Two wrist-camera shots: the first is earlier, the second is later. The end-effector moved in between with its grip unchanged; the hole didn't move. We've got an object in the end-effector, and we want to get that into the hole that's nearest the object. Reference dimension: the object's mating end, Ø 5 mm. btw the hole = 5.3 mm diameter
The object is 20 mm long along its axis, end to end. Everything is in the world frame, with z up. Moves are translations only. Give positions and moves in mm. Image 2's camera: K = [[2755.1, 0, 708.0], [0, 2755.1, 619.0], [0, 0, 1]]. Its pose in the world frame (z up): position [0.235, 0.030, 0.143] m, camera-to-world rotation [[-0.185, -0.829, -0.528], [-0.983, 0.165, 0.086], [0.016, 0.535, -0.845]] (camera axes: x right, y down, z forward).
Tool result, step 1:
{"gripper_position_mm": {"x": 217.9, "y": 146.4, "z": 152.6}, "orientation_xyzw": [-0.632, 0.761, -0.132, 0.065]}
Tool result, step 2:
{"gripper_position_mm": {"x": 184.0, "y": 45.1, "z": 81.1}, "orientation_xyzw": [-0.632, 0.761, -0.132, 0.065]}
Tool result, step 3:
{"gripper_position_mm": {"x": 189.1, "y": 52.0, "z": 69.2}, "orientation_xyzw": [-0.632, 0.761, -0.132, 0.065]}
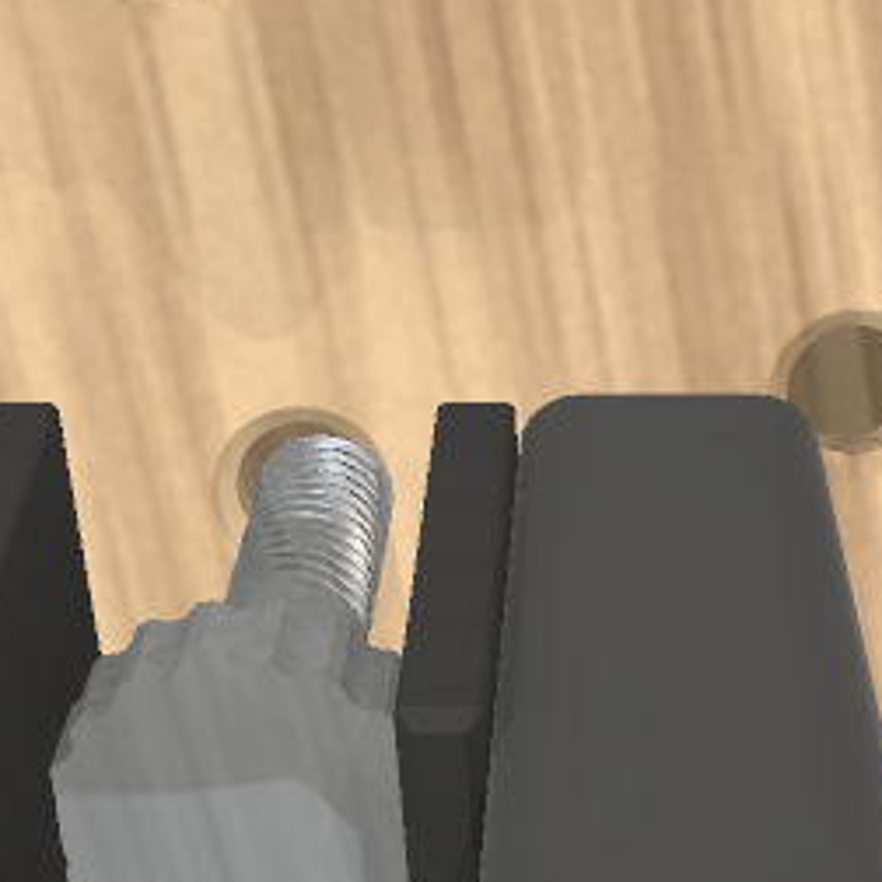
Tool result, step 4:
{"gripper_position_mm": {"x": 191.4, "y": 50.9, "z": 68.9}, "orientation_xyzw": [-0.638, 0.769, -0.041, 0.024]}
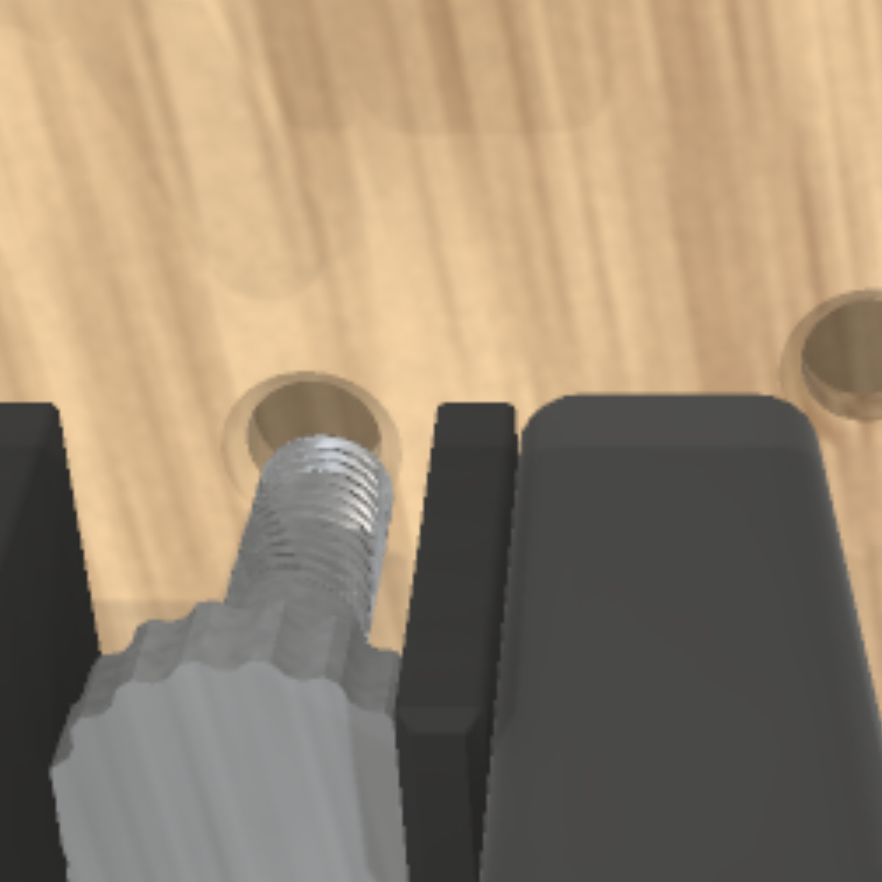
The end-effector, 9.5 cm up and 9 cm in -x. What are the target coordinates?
{"x": 101.4, "y": 50.9, "z": 163.9}
